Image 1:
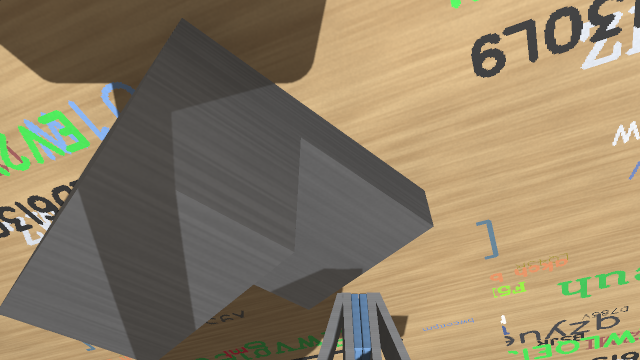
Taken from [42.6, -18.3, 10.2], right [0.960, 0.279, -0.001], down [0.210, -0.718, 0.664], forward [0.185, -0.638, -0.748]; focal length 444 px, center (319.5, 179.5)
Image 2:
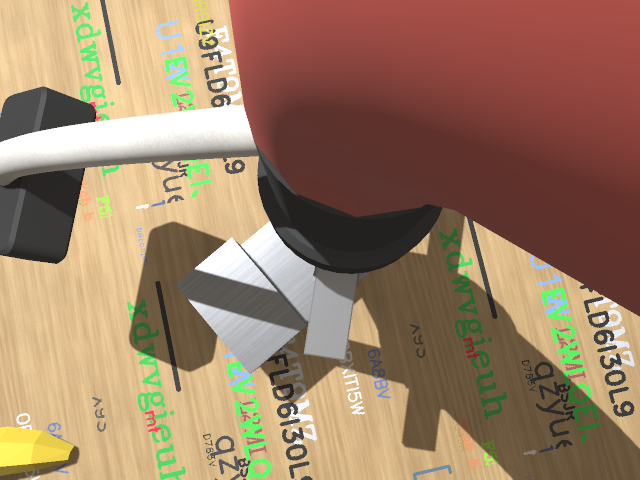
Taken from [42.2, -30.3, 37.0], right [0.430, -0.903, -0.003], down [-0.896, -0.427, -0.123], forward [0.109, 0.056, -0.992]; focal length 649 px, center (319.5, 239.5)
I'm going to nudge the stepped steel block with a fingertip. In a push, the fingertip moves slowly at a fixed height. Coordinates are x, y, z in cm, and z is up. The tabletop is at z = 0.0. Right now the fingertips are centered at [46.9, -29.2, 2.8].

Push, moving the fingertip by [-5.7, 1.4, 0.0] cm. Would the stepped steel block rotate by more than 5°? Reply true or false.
true
